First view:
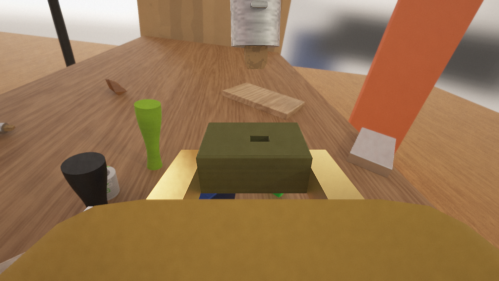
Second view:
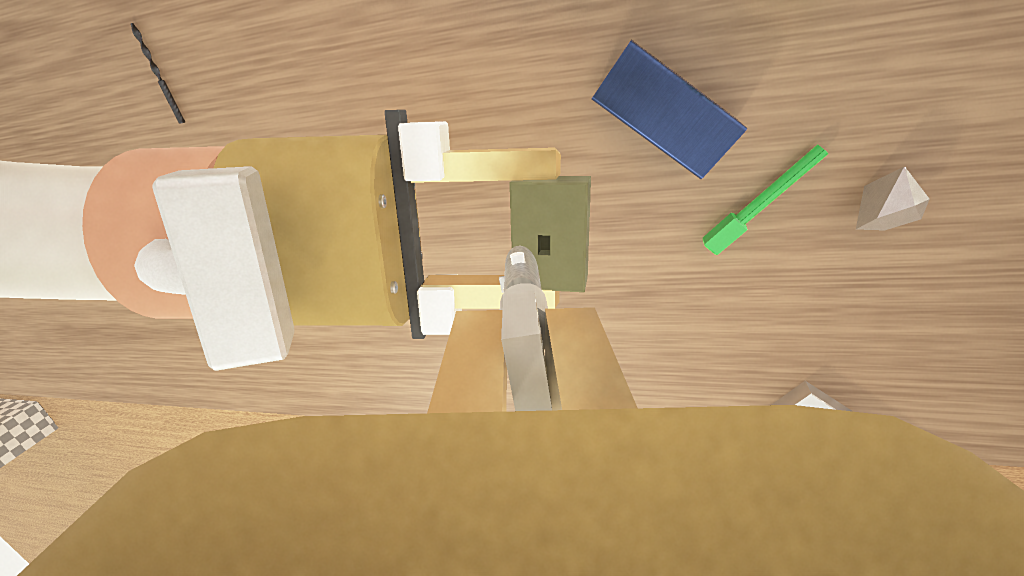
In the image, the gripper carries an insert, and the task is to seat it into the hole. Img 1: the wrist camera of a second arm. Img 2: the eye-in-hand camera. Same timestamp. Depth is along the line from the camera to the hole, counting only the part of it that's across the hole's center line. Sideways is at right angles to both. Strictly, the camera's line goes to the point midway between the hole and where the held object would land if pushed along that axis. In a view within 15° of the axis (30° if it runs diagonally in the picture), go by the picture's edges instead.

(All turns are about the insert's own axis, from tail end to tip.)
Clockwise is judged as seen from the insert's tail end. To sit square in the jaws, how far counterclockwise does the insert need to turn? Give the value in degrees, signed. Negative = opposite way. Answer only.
-8
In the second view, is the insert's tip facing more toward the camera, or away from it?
away
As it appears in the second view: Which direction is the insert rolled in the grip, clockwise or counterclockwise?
counterclockwise
